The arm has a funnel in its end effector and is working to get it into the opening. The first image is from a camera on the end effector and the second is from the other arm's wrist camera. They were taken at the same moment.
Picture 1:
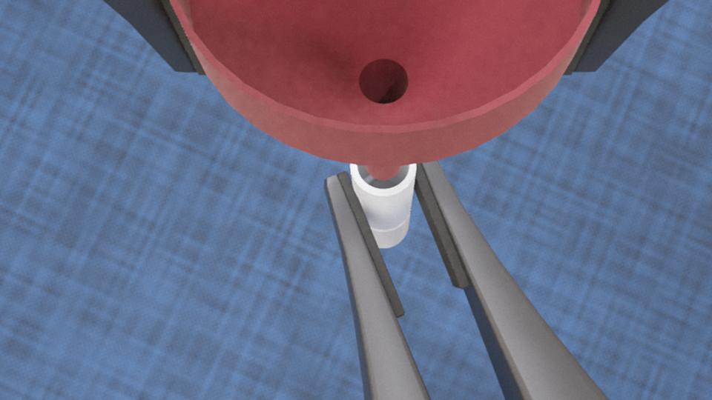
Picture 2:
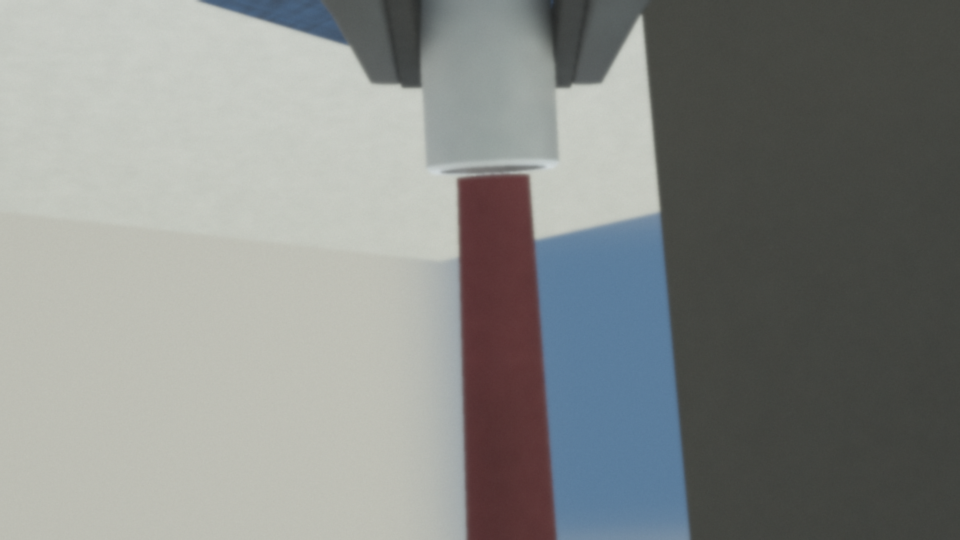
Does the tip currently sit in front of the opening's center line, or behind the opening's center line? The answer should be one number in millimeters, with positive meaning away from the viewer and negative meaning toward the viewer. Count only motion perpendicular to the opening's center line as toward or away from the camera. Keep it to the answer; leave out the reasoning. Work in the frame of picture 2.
0.0
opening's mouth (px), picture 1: [383, 163]
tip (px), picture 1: [383, 162]
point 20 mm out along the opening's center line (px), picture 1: [383, 127]
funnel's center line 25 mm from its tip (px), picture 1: [383, 114]
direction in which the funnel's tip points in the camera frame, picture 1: [0.03, 0.30, 0.95]
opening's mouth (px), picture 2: [492, 169]
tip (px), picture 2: [493, 176]
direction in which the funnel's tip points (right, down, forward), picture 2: [-0.05, -1.00, -0.02]
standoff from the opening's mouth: 0.7 mm
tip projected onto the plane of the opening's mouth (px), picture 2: [492, 169]
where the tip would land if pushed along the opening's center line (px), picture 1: [383, 163]
